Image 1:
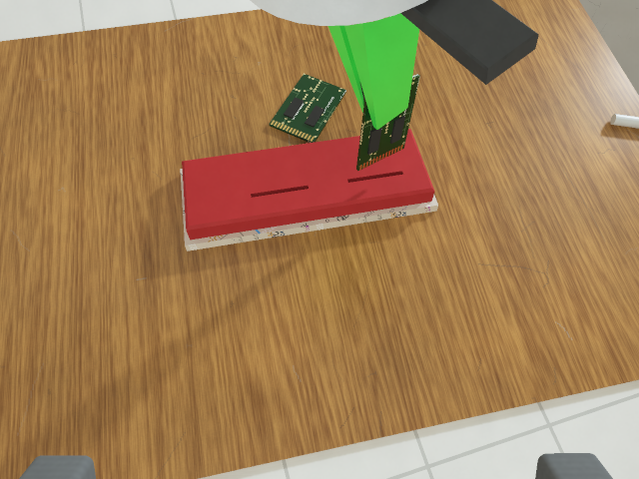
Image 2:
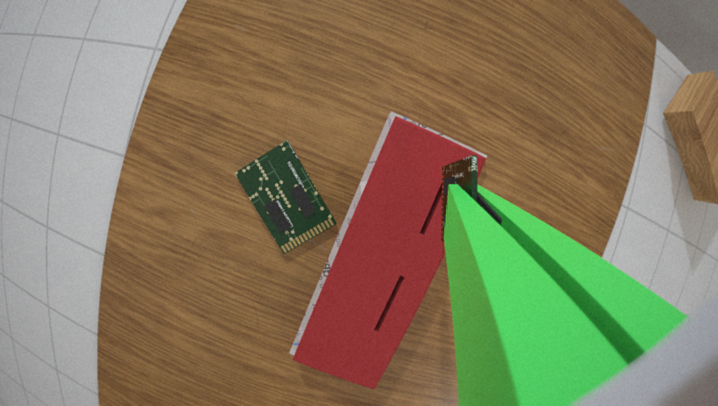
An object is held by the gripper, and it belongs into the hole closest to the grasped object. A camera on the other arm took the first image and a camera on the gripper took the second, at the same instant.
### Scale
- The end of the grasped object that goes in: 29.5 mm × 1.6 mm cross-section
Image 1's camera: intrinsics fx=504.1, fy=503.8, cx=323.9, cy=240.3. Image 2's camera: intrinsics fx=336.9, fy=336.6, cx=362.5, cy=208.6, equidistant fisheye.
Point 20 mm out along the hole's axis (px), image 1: (379, 151)
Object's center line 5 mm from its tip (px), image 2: (445, 204)
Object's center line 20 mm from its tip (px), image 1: (385, 129)
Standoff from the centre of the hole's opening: 13.9 mm
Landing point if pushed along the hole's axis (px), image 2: (436, 200)
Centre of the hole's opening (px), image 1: (375, 176)
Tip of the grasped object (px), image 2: (443, 203)
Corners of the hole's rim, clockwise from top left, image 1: (347, 179), (402, 170), (403, 174), (348, 182)
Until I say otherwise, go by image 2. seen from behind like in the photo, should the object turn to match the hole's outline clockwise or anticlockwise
clockwise
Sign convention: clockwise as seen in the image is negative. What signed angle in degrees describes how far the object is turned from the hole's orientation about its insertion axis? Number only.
23
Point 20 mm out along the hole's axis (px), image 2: (445, 208)
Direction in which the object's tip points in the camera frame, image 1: [-0.03, 0.58, 0.82]
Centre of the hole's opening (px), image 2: (435, 203)
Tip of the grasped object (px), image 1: (380, 158)
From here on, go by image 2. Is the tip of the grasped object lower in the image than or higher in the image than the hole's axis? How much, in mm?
Higher, 1.2 mm
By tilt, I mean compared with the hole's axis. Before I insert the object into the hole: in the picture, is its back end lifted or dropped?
Lifted
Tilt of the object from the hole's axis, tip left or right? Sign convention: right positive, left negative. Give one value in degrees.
+2
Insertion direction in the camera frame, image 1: [-0.01, 0.52, 0.85]
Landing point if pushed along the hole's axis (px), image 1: (377, 176)
